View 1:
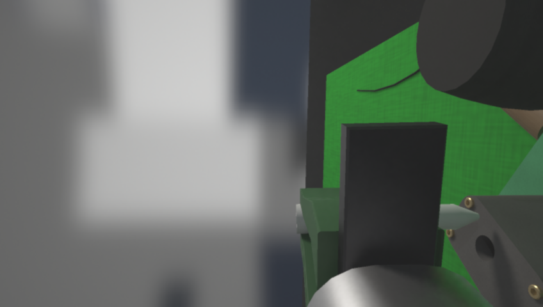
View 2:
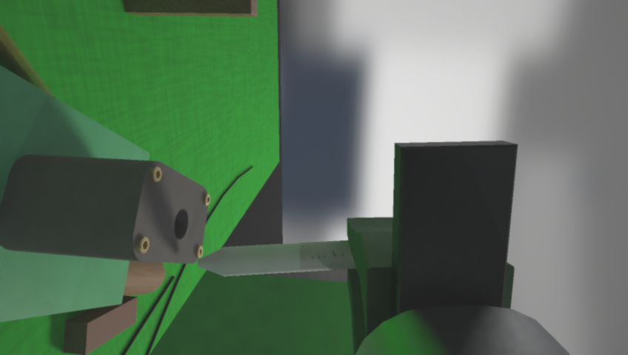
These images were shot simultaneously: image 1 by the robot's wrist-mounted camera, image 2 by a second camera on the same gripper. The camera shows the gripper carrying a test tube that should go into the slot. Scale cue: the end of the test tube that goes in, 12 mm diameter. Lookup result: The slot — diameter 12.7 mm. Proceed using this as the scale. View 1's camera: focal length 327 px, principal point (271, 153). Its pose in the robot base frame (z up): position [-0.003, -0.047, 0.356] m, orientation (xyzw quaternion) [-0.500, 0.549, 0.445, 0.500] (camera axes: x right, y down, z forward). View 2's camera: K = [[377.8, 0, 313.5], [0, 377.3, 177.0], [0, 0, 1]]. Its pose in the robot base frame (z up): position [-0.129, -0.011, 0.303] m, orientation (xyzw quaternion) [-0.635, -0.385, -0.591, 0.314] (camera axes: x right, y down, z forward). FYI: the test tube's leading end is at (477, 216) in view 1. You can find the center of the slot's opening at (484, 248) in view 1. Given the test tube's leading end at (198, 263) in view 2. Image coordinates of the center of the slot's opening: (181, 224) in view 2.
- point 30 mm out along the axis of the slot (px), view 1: (427, 249)
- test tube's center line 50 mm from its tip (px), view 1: (371, 217)
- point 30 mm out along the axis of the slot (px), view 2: (252, 229)
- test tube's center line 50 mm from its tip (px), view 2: (316, 256)
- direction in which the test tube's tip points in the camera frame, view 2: [-1.00, 0.05, -0.04]
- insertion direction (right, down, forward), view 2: [-0.99, -0.06, 0.10]
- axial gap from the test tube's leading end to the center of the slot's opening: 6.6 mm
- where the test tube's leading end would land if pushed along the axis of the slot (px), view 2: (183, 261)
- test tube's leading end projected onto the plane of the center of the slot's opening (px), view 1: (490, 216)
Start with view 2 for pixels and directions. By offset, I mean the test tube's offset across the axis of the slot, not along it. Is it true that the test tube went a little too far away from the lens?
Yes
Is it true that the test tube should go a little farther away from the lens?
No
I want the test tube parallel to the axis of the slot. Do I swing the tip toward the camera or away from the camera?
away
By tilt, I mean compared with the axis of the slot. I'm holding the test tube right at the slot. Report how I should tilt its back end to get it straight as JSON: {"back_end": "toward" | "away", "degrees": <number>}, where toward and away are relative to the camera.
{"back_end": "toward", "degrees": 7}
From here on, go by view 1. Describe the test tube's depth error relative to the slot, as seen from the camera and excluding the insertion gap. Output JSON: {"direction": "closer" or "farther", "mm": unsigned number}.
{"direction": "closer", "mm": 7.5}
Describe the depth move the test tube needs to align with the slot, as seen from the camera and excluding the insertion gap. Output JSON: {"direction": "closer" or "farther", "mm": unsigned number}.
{"direction": "farther", "mm": 7.5}
